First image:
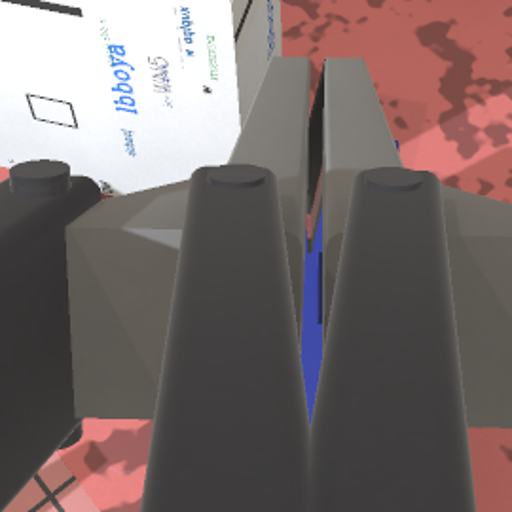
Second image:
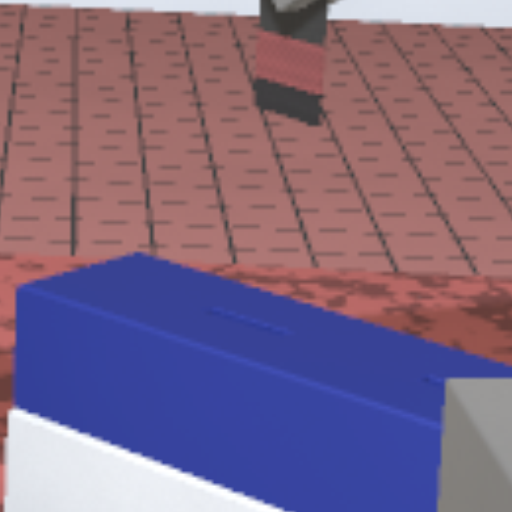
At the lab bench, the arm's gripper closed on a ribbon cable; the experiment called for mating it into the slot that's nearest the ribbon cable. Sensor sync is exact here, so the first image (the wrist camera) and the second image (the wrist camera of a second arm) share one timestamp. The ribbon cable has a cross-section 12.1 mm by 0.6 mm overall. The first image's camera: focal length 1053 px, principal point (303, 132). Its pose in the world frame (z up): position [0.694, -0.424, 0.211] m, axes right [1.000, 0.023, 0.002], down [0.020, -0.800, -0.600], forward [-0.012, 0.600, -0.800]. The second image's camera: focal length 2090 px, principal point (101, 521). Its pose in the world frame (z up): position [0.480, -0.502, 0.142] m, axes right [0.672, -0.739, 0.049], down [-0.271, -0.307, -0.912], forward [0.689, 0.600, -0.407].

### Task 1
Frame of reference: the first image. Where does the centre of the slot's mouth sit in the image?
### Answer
(325, 286)
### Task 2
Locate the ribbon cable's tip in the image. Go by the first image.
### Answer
(317, 217)
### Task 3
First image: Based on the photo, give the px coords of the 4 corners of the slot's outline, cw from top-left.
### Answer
(320, 251), (331, 251), (331, 322), (318, 322)
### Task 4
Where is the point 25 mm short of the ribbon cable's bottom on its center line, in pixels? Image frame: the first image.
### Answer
(316, 110)
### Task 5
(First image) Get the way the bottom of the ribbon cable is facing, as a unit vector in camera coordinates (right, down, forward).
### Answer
[0.01, 0.60, 0.80]
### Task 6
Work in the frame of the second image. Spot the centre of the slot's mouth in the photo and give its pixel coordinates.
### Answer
(247, 321)
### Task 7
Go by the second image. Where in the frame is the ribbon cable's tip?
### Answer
(285, 115)
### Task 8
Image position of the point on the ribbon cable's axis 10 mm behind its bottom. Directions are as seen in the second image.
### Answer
(291, 37)
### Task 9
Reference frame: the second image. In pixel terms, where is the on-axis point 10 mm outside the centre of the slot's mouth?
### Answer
(252, 250)
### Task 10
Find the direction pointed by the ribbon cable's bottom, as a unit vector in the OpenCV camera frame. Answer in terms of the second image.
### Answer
[-0.03, 0.91, 0.42]
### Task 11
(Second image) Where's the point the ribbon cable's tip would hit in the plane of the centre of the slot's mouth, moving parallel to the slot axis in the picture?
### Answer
(267, 332)
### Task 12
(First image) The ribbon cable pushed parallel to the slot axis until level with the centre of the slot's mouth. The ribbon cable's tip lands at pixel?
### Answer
(315, 311)
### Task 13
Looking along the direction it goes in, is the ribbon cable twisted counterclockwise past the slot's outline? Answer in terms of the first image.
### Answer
No.
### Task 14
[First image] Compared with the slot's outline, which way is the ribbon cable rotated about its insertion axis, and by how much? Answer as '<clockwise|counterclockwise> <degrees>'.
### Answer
clockwise 10
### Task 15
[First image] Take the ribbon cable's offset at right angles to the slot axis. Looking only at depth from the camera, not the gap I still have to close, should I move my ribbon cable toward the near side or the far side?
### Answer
Toward the far side.
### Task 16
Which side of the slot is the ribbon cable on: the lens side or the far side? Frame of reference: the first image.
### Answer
the lens side
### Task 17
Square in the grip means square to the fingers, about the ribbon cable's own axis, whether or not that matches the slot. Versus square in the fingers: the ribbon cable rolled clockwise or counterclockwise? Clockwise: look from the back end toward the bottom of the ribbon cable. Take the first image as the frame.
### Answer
clockwise
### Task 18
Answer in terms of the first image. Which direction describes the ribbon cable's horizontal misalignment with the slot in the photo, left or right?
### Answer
Left
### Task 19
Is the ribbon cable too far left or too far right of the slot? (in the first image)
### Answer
left
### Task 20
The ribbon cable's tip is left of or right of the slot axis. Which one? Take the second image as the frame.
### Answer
right
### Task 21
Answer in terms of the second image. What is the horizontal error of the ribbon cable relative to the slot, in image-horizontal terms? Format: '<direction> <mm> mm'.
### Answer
right 2.8 mm
